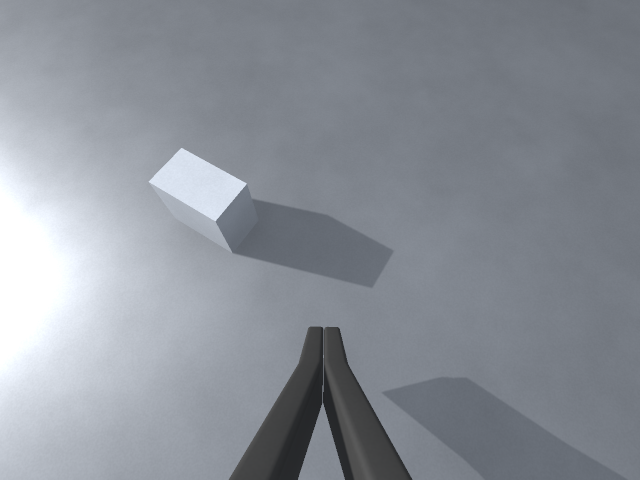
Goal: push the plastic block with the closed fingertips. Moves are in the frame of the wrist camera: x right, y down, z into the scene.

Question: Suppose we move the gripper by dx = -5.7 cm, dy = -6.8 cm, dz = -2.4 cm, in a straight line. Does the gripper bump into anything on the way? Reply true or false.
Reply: false

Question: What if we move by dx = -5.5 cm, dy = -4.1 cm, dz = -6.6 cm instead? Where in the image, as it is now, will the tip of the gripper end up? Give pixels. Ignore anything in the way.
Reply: (29, 227)

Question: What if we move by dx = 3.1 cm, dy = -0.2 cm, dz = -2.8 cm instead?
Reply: (431, 367)

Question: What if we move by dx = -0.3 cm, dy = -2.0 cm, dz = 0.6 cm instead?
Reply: (315, 289)
